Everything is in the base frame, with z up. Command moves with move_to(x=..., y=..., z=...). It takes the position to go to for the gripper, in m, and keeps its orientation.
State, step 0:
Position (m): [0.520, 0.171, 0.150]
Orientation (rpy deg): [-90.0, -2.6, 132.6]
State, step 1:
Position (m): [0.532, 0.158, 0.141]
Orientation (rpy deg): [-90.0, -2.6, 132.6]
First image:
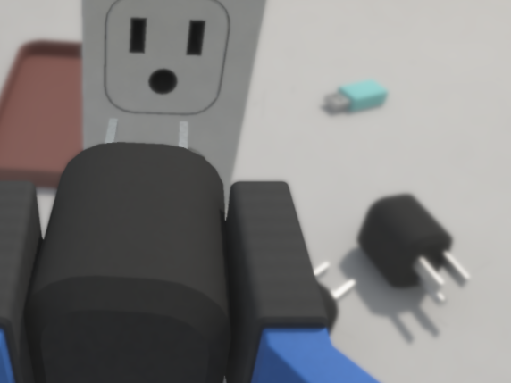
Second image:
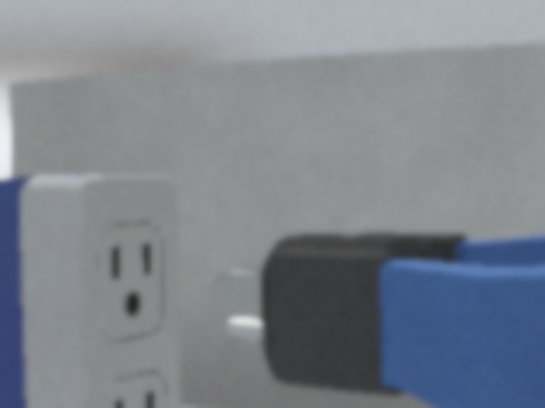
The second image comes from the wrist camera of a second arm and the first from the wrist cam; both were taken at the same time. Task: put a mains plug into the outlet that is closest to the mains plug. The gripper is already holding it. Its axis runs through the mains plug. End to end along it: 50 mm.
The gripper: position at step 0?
[0.520, 0.171, 0.150]
